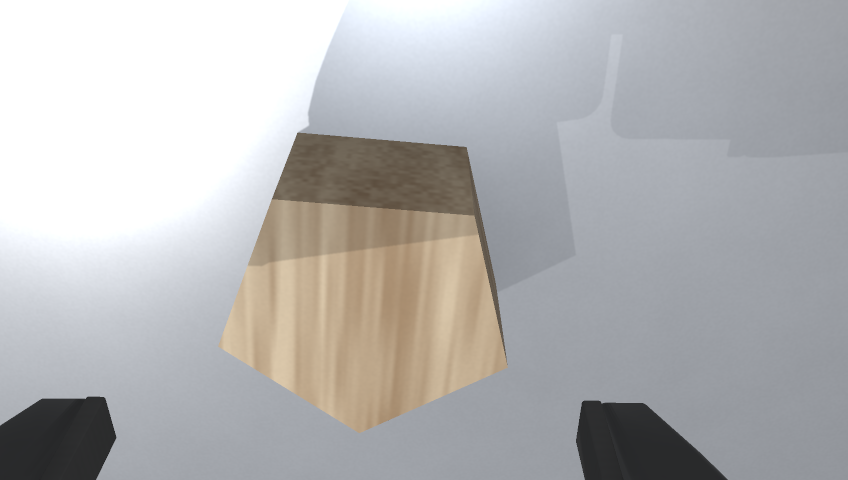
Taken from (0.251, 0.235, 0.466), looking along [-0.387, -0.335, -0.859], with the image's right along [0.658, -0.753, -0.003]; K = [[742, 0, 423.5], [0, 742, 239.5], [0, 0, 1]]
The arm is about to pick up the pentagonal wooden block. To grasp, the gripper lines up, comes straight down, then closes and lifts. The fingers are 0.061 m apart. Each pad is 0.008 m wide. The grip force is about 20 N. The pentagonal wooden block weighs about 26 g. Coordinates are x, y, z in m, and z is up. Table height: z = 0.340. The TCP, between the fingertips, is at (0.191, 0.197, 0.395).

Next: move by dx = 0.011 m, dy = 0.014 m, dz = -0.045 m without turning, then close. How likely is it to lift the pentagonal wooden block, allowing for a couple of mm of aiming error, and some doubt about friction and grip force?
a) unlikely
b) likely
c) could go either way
c

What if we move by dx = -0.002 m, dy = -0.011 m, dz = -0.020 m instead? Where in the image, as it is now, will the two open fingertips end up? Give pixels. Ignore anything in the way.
(210, 369) and (591, 372)

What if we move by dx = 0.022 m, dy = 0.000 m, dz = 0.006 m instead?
(188, 346) and (729, 350)
